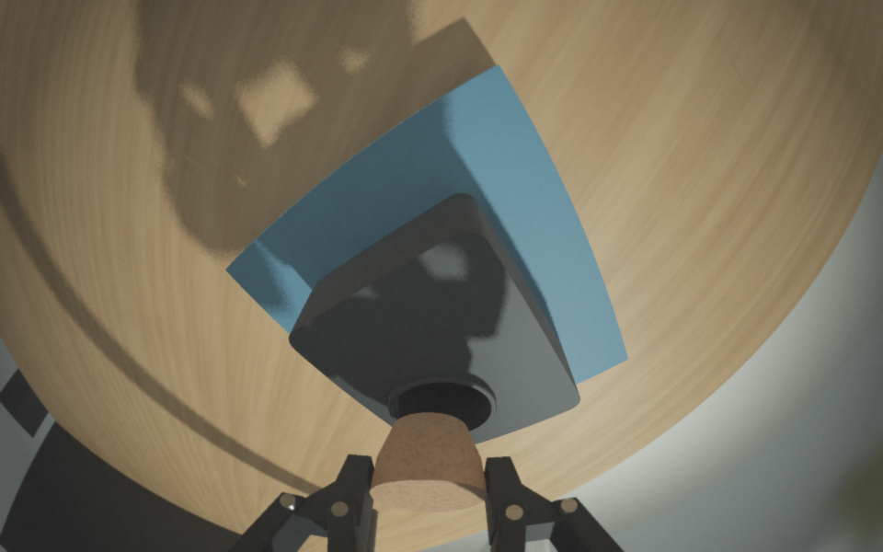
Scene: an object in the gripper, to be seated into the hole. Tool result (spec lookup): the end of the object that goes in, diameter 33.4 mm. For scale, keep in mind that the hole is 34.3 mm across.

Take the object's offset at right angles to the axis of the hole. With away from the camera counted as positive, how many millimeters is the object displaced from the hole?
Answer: 2.2 mm
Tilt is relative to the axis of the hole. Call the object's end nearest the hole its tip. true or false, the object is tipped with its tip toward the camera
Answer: true
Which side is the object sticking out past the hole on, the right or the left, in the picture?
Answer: left
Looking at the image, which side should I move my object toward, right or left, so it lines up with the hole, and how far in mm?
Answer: Right, 4.2 mm
